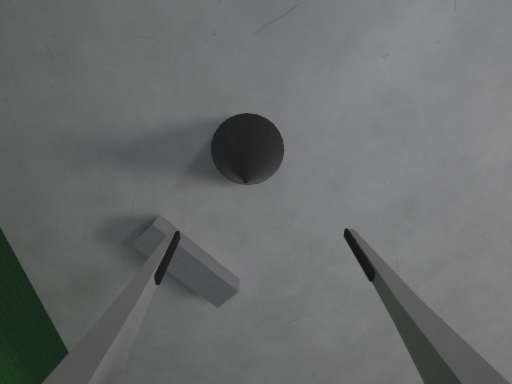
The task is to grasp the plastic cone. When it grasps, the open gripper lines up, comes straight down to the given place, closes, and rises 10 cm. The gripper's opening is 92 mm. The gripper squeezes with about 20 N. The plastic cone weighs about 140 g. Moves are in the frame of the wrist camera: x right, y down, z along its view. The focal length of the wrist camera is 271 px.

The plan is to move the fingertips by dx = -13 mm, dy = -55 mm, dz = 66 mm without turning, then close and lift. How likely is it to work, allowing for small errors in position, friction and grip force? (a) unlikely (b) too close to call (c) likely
a

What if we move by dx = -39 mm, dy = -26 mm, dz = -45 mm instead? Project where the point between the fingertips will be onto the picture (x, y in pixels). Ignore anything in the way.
(166, 185)

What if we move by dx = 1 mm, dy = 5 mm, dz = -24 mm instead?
(266, 252)

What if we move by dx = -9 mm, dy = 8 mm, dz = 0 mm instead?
(245, 247)

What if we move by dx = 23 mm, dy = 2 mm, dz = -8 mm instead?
(306, 239)
